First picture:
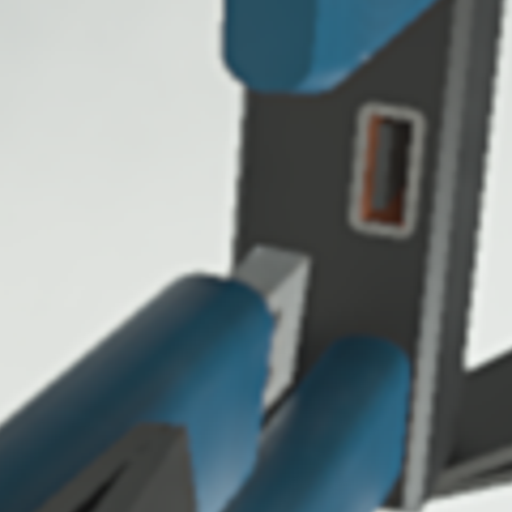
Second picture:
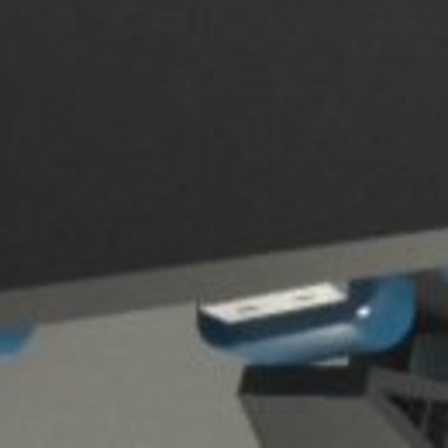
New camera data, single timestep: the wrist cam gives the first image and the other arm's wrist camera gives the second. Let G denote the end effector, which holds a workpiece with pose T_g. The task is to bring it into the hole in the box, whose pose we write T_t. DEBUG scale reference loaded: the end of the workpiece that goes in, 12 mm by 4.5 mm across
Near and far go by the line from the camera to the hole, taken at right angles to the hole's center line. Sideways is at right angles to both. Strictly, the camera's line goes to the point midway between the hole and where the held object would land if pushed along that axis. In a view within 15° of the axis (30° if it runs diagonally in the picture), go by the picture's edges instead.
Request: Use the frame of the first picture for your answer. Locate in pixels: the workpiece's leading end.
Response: (274, 314)
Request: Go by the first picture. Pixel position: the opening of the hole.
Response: (387, 171)
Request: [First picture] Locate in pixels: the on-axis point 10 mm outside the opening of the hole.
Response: (352, 209)
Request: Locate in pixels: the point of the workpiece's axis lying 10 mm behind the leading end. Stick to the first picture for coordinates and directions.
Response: (220, 368)
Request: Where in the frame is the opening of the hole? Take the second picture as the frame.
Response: (148, 220)
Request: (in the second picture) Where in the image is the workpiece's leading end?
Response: (265, 271)
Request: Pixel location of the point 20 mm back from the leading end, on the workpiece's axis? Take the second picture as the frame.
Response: (305, 296)
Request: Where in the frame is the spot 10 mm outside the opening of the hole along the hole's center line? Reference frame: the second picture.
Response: (187, 242)
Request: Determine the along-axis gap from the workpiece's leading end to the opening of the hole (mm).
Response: 28.0
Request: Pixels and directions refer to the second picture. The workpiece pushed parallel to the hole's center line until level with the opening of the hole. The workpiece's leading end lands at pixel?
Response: (173, 218)
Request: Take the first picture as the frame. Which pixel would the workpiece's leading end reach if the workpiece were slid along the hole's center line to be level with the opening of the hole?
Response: (386, 187)
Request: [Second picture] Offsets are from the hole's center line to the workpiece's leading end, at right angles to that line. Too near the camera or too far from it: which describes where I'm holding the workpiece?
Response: Too near the camera.
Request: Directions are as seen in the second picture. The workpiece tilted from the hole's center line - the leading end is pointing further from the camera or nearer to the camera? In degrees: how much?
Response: 2° nearer
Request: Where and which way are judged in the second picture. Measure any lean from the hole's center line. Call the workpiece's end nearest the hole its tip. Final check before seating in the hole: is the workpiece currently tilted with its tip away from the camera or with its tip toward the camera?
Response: It is tilted with its tip 2° toward the camera.
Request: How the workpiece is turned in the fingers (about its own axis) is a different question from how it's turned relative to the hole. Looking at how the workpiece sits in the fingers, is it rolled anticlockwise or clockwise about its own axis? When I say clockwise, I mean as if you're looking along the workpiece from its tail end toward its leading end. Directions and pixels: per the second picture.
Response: Clockwise
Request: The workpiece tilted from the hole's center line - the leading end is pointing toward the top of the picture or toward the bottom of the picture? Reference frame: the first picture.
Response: Down
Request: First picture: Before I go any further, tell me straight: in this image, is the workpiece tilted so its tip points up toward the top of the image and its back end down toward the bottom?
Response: No
